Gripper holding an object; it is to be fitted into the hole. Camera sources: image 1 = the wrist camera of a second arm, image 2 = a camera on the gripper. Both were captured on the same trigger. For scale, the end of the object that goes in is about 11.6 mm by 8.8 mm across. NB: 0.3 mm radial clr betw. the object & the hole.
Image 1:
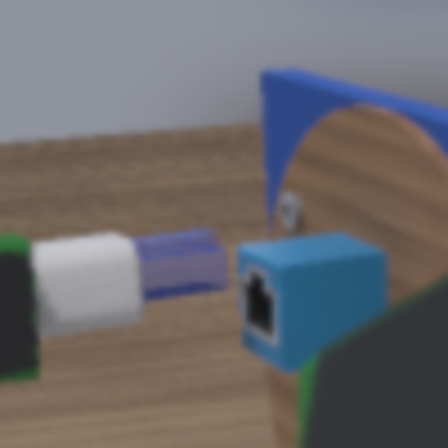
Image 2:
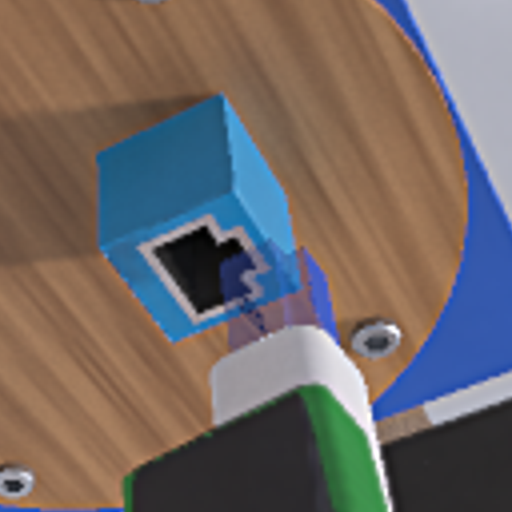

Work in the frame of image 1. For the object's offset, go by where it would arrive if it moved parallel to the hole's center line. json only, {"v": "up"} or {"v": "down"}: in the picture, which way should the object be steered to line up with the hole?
{"v": "down"}
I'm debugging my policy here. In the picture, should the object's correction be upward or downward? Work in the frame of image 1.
Downward
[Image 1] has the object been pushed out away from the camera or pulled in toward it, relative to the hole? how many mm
pulled in toward the camera, 1.8 mm
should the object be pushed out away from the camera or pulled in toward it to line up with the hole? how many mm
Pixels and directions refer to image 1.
pushed out away from the camera, 1.8 mm
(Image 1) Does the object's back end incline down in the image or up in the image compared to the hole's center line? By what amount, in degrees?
0.5° down
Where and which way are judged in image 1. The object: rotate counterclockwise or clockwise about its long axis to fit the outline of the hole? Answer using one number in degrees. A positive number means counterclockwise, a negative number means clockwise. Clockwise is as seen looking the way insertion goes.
-4.7
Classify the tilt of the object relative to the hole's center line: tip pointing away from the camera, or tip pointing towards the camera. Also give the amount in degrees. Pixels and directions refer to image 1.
1.2° away
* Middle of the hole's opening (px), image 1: [259, 309]
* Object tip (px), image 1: [215, 264]
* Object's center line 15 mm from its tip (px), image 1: [127, 277]
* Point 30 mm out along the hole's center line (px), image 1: [82, 335]
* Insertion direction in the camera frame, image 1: [0.89, -0.17, 0.43]
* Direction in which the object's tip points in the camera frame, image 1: [0.88, -0.18, 0.44]
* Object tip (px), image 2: [271, 281]
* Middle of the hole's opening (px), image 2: [202, 270]
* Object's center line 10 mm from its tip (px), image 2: [281, 343]
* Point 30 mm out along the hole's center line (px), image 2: [221, 460]
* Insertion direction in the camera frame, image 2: [0.01, -0.72, 0.70]
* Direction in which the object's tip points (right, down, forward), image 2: [0.00, -0.73, 0.68]
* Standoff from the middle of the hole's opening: 6.9 mm
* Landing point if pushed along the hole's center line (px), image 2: [264, 242]
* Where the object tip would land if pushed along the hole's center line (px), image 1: [255, 259]
